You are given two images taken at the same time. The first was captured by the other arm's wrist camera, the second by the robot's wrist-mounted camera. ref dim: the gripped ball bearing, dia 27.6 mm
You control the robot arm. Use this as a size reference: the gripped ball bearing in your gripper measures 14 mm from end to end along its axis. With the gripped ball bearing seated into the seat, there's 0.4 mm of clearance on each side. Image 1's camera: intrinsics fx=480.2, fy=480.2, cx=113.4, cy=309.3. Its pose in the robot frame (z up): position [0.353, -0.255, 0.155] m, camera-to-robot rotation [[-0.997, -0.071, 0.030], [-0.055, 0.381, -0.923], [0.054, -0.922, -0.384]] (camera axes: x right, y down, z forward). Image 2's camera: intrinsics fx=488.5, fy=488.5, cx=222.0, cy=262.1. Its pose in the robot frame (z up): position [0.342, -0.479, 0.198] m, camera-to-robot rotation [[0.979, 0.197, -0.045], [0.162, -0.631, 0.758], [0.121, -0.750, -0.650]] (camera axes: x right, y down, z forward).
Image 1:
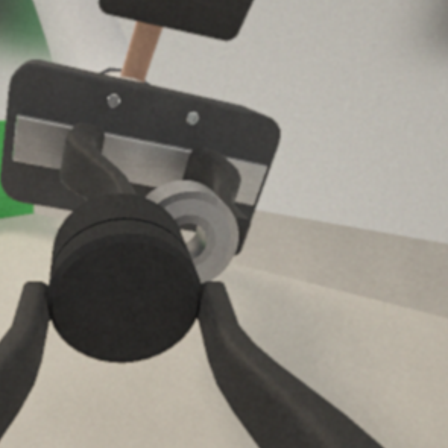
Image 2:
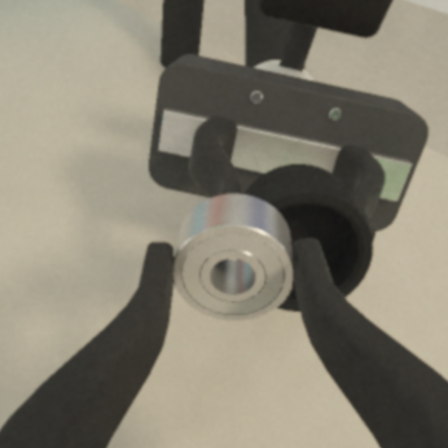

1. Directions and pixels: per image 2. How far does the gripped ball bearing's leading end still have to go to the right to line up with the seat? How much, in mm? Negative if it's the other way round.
16.9
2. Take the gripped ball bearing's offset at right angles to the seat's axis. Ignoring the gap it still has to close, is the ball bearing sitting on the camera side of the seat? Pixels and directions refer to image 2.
Yes
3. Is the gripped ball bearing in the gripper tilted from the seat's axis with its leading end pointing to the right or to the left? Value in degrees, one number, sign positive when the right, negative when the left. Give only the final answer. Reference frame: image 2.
4
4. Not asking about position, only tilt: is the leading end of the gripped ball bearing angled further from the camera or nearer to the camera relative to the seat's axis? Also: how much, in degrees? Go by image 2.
Nearer, 7 degrees
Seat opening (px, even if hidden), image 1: (118, 256)
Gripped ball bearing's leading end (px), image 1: (187, 242)
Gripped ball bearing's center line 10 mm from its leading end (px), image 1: (181, 230)
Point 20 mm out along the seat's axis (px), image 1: (114, 225)
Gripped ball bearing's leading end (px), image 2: (234, 243)
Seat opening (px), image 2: (304, 256)
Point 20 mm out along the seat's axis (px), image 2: (316, 298)
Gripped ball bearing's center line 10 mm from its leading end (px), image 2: (233, 267)
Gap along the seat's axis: 3.7 mm
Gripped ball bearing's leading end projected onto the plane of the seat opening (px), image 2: (234, 236)
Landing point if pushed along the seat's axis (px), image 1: (190, 248)
